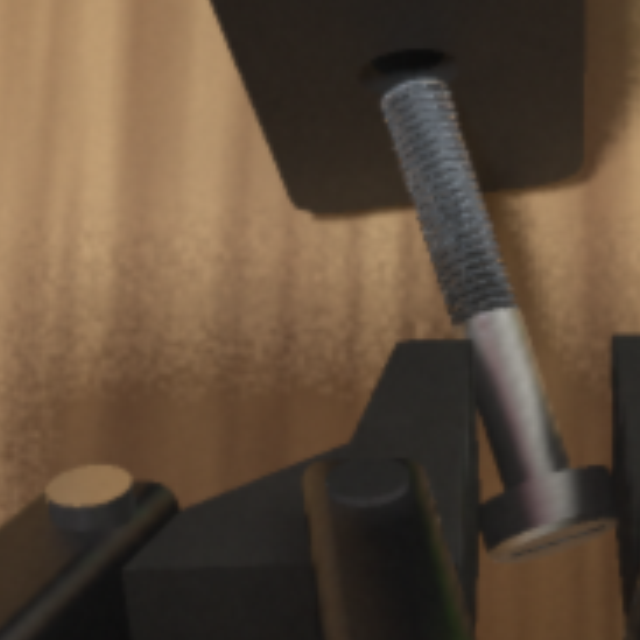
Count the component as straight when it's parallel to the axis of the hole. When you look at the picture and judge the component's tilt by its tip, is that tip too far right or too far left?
The tip is too far left.
